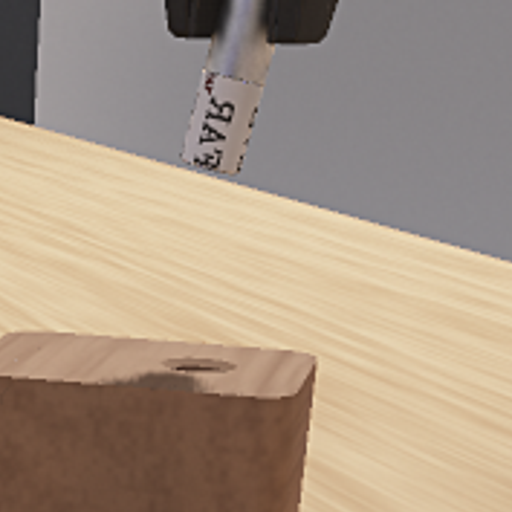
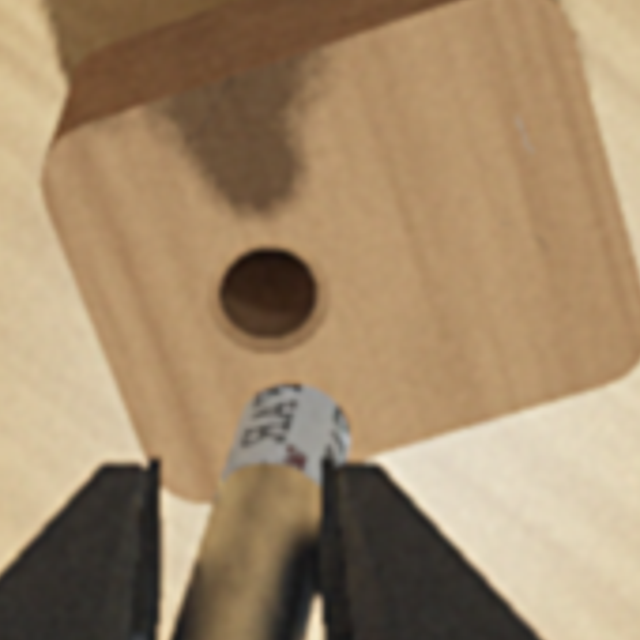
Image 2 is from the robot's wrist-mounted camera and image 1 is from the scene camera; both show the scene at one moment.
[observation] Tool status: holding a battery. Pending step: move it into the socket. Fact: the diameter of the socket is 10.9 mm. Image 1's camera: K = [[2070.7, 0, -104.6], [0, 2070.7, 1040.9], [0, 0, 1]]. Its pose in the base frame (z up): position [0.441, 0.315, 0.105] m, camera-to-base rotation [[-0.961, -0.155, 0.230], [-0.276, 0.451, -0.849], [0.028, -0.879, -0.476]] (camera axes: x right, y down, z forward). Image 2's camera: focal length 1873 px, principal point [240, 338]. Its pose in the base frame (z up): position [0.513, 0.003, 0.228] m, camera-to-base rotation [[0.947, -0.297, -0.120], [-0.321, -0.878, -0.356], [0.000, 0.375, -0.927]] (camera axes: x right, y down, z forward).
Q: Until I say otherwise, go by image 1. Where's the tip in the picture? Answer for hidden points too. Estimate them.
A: [209, 167]
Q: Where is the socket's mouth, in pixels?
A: [198, 365]
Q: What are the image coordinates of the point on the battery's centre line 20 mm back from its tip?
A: [243, 40]
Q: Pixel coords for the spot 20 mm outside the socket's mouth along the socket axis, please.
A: [210, 245]
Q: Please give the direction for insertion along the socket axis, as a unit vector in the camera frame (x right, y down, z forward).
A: [-0.03, 0.88, 0.48]
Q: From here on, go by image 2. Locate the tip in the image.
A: [295, 430]
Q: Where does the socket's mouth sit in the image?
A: [268, 297]
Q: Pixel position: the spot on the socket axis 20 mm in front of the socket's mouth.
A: [271, 369]
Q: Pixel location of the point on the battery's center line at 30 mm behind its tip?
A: [243, 621]
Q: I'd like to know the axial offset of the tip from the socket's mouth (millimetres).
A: 32 mm
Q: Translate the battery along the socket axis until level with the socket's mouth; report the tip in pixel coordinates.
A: [287, 306]
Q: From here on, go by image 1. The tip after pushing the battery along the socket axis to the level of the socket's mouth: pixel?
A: [191, 362]
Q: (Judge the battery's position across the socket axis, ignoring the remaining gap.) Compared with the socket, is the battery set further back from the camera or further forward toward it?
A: Further back
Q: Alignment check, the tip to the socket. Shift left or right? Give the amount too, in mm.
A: right, 1 mm
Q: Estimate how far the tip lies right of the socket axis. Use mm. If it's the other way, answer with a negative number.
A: -1
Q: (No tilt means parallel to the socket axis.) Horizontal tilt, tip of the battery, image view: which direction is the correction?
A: Right
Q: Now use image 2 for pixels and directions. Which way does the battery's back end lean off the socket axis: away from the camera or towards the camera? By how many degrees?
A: away, 5°
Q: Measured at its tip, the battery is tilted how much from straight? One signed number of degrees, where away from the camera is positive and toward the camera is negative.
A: -5°
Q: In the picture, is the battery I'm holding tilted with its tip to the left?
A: No
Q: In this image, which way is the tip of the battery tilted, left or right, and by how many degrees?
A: Right, 10 degrees
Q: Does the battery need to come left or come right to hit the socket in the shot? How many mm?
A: Left, 2 mm
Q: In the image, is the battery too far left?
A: No
